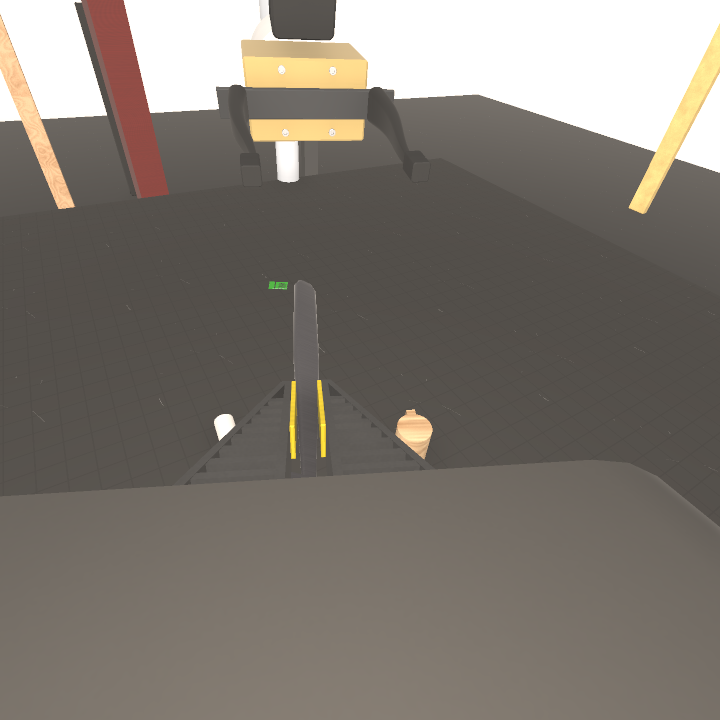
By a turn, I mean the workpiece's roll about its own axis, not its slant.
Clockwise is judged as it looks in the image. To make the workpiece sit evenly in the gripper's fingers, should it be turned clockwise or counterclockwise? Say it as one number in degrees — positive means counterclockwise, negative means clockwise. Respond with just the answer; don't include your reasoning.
29

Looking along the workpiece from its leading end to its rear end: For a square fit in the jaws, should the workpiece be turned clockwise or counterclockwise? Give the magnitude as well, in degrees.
Clockwise, 29 degrees

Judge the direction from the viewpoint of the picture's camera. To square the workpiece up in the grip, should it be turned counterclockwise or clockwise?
Counterclockwise
